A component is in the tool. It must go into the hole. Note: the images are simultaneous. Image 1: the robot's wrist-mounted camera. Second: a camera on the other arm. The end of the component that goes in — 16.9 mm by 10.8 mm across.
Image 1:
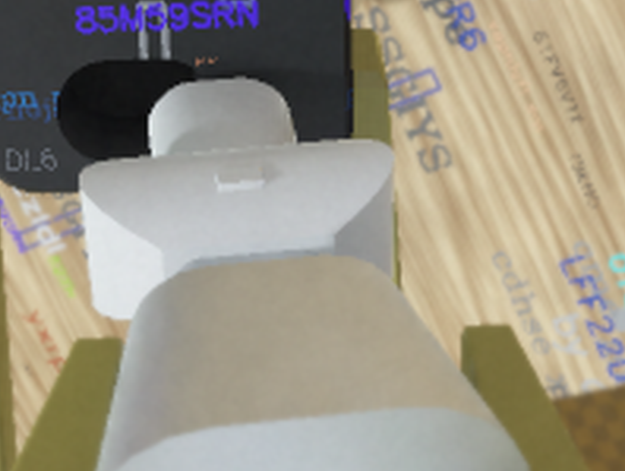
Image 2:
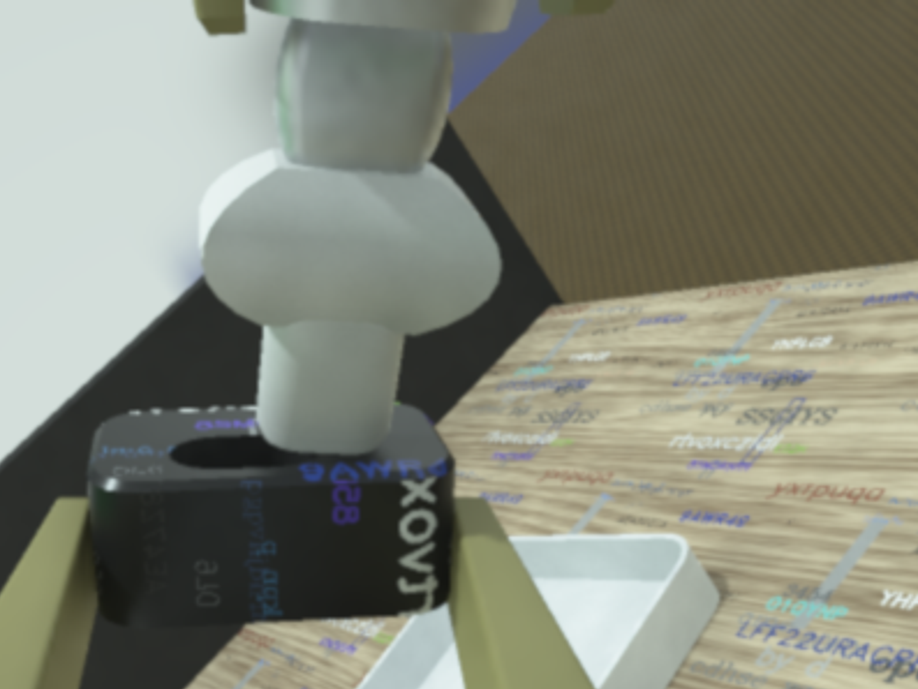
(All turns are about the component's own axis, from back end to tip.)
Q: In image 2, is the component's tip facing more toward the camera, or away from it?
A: away
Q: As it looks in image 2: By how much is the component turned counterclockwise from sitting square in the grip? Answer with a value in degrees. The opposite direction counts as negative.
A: -1
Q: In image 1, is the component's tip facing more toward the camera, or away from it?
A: away
